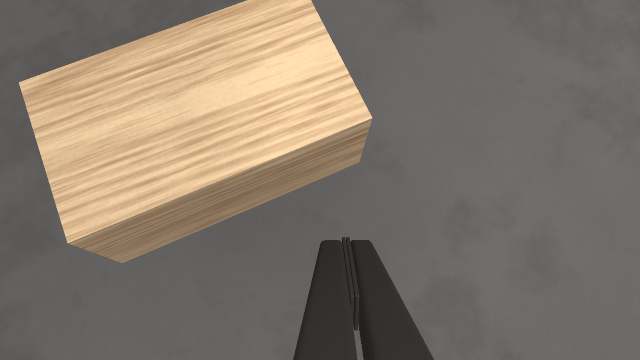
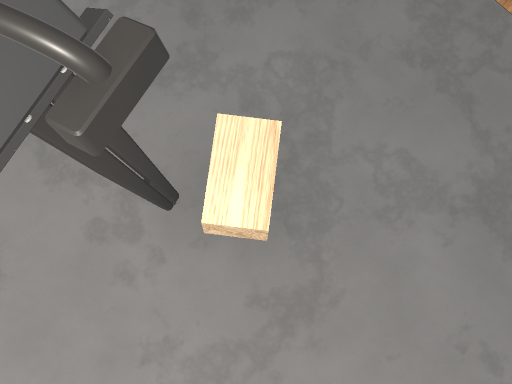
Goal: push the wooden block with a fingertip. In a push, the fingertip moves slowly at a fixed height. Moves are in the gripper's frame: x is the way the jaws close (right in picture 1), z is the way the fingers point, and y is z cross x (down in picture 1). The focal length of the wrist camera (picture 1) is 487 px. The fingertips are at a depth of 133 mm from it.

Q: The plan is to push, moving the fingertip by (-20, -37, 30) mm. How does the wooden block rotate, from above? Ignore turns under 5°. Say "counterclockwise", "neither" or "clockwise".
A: counterclockwise
